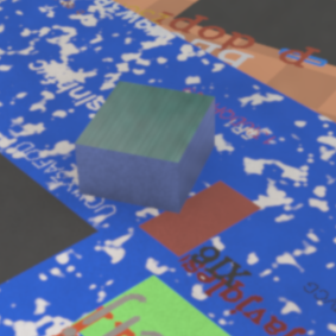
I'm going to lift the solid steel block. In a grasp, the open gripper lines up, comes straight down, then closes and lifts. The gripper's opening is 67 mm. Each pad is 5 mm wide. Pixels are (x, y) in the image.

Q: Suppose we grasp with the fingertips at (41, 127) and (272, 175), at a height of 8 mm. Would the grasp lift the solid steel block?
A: Yes.
